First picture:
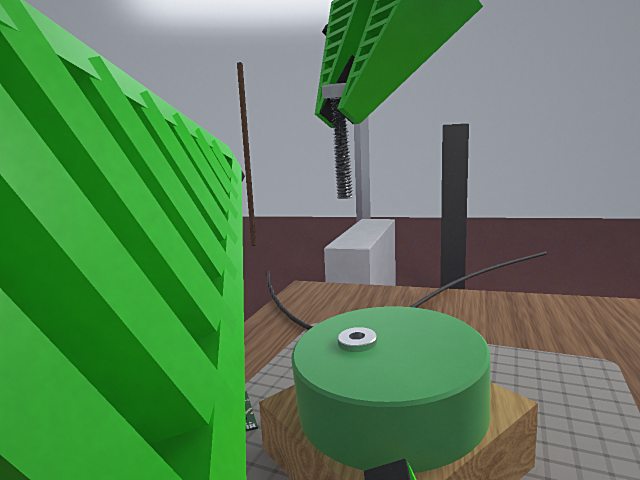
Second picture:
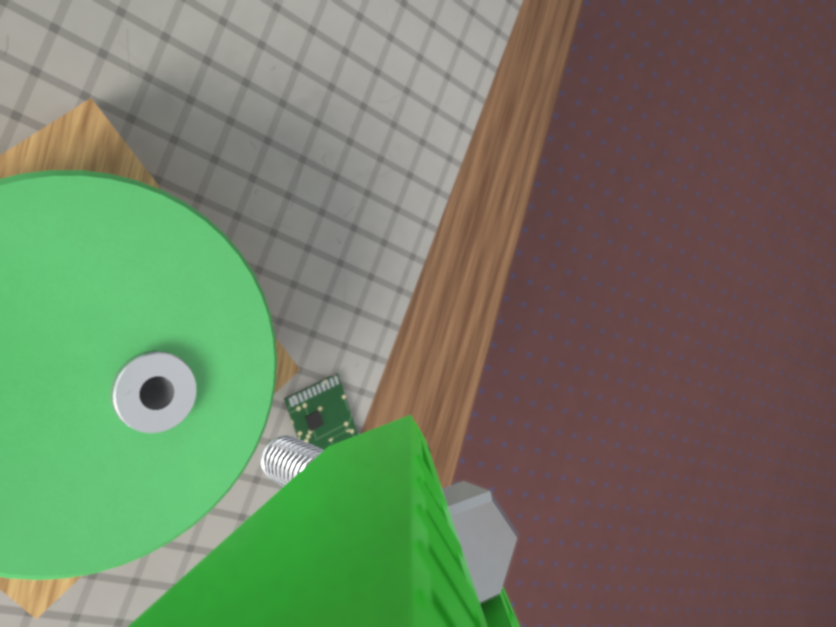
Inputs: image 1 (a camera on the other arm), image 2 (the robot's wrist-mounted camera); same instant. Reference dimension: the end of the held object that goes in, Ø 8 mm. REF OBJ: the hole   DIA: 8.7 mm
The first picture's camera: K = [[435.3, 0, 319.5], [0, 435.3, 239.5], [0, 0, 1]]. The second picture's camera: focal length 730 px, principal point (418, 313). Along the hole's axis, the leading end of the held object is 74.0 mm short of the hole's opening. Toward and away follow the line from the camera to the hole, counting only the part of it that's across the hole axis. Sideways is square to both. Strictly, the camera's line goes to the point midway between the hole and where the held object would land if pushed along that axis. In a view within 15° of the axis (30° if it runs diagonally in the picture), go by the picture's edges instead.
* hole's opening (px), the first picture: (357, 335)
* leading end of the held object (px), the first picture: (345, 197)
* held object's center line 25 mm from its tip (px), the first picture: (341, 144)
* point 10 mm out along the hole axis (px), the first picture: (355, 318)
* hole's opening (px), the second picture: (157, 393)
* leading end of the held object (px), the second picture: (282, 457)
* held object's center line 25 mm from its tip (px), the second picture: (354, 495)
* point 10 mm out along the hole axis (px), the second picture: (169, 400)
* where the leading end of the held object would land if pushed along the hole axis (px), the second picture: (156, 388)
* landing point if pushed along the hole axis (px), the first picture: (357, 336)
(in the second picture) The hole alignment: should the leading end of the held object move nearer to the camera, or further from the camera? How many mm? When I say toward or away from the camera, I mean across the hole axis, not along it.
0.9 mm further
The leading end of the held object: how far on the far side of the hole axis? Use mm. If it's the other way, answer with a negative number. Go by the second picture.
-0.9
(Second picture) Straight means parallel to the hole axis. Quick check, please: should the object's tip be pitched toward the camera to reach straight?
Yes
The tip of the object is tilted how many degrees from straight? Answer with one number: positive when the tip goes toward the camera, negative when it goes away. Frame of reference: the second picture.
-2°
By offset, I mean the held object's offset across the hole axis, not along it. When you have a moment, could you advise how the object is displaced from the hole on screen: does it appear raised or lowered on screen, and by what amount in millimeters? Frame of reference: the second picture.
Raised, 1.0 mm
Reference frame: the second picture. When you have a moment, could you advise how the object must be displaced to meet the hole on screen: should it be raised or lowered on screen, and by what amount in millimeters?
Lowered, 1.0 mm
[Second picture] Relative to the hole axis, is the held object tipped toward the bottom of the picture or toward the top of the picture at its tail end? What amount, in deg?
1° up
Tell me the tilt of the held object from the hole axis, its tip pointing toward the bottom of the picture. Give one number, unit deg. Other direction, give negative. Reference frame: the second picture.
1
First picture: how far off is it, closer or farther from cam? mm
closer, 1.3 mm
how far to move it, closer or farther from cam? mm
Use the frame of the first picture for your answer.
farther, 1.3 mm
